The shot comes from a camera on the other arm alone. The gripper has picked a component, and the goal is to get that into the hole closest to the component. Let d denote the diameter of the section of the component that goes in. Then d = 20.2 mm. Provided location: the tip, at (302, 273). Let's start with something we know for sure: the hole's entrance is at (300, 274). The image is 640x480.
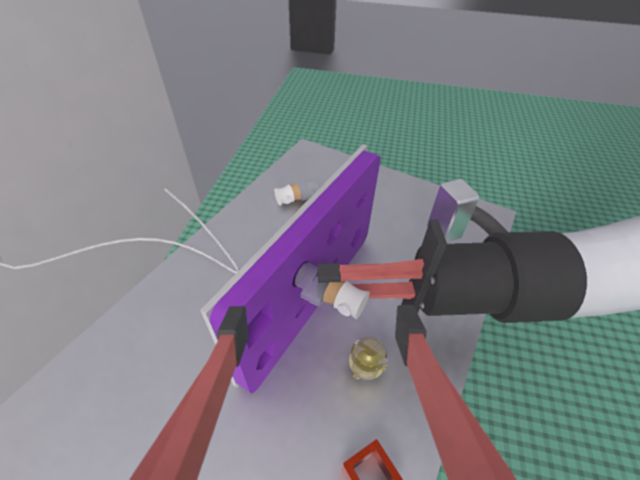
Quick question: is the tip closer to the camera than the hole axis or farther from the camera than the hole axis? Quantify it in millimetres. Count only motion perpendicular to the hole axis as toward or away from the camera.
Unclear from this view: probably between 4 mm closer and 6 mm farther. A closer look or another angle would help.
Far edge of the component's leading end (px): (305, 275)
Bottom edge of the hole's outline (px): (294, 286)
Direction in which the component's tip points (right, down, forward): [-0.85, -0.40, 0.34]
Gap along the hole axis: 1 mm
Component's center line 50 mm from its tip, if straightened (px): (357, 302)
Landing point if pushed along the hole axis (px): (301, 273)
